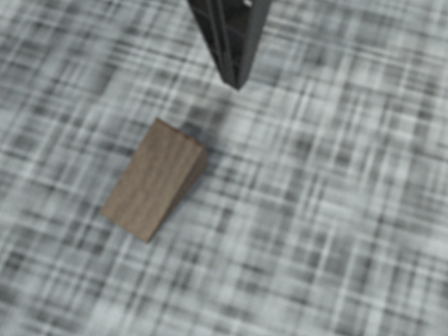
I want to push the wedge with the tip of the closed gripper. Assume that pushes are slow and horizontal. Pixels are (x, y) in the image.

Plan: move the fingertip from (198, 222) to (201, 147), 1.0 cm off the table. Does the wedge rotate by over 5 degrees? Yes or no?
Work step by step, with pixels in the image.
In the image, it goes mostly up.
The center of mass is at (161, 172).
The push's line passes right of the center of mass.
Pushing up, right of the center of mass, turns it counterclockwise.
Answer: Yes
